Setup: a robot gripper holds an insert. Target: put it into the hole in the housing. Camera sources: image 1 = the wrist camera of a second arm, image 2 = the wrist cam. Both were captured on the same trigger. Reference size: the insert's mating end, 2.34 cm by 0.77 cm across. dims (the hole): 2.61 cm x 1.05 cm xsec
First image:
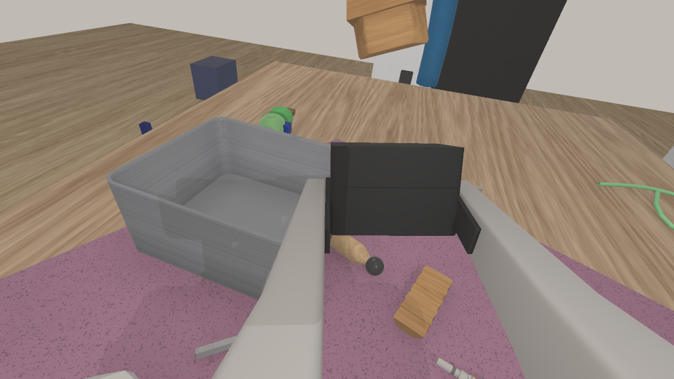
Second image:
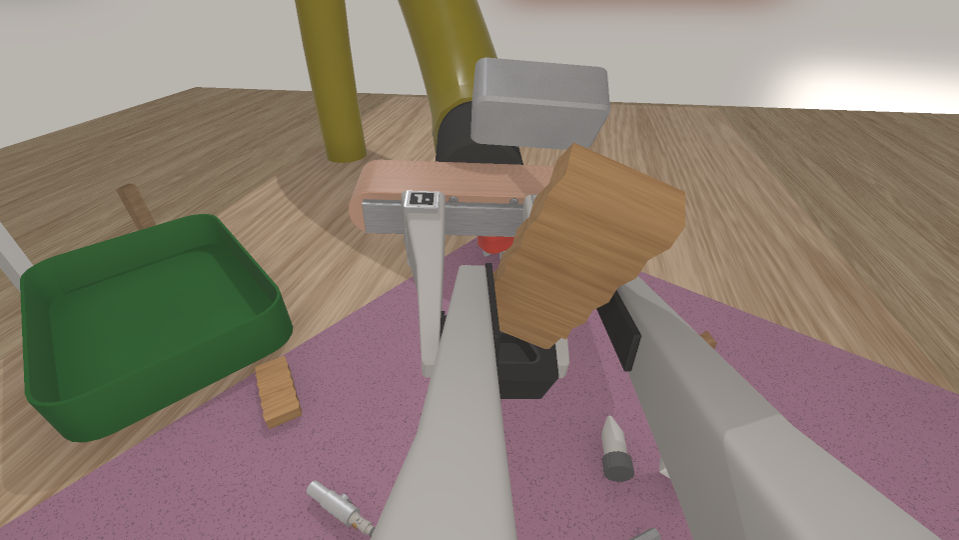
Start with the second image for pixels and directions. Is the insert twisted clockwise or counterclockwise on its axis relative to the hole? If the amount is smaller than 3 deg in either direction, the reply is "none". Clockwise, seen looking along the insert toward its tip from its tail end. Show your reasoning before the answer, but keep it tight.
Across its tip, its midline runs from (478, 309) to (547, 338)
Matched to the hole, that would run from (476, 320) to (548, 327)
So it's rolled about 18° clockwise
=> clockwise
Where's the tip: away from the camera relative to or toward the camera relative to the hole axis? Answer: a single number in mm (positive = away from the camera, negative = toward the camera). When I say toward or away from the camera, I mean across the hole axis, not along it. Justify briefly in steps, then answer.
The second image: tip at (513, 324), hole at (499, 346)
The first image: tip at (391, 50), hole at (390, 144)
Let g be the gap along the axis, d the offset away from the second image's camera, and s the offset to the right in the second image
s ≈ 1.8 mm
In the second image it looks 7.2 mm out along the axis: 0.35 g + 0.94 d - 0.02 s = 7.2
In the first image it looks 30.4 mm out along the axis: 1.0 g - 0.05 d + 0.01 s = 30.4
Solving: g = 30.2 mm, d = -3.5 mm
=> -3.5
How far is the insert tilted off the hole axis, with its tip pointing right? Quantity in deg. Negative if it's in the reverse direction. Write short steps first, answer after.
Tip at (513, 324)
50 mm back along its center line: (600, 216)
If it were straight, that would be at (550, 221)
The difference has a component of 47.9 px right
At about 5.37 px/mm, that's 47.9 / 5.37 = 8.9 mm
Its tail end leans asin(8.9 / 50) = 10° that way, so its tip points left
=> -10
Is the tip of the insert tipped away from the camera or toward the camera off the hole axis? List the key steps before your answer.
Tip at (513, 324)
50 mm back along its center line: (600, 216)
If it were straight, that would be at (550, 221)
The difference has a component of 23.4 px away from the camera
At about 4.16 px/mm, that's 23.4 / 4.16 = 5.6 mm
Its tail end leans asin(5.6 / 50) = 6° that way, so its tip points toward the camera
=> toward
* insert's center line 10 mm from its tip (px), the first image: (387, 16)
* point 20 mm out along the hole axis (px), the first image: (394, 81)
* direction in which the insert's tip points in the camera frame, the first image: [0.19, 0.95, 0.24]
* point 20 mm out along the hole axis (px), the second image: (506, 324)
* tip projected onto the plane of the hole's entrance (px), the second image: (501, 357)
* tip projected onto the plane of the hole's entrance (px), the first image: (387, 143)
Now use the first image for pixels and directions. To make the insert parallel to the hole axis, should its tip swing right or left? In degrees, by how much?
left, 11 deg
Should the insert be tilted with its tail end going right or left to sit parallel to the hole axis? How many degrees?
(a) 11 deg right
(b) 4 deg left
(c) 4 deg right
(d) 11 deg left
a
